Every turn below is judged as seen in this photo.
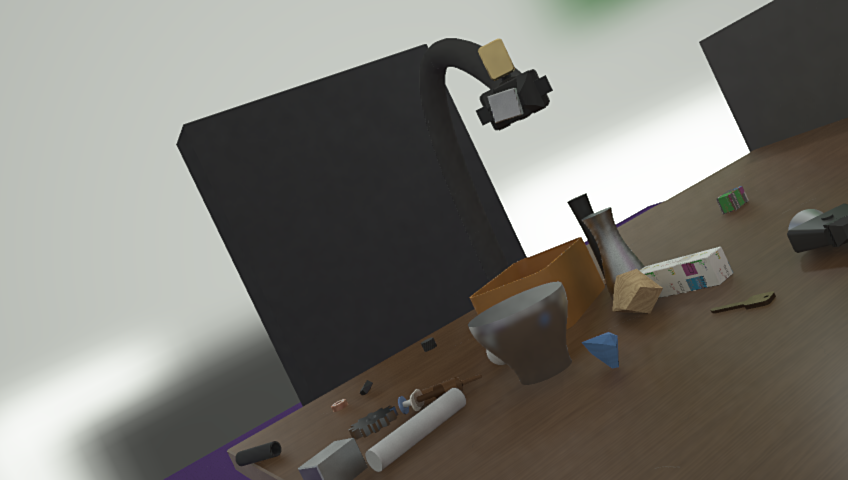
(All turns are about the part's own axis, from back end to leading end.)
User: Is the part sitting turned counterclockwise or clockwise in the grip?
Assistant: Clockwise
